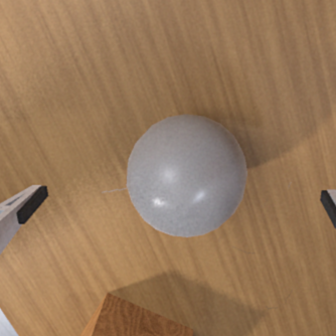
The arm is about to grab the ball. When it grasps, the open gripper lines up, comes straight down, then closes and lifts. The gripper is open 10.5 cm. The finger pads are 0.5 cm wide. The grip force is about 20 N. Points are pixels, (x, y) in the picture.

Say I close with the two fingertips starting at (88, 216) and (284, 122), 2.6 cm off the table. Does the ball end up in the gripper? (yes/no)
yes
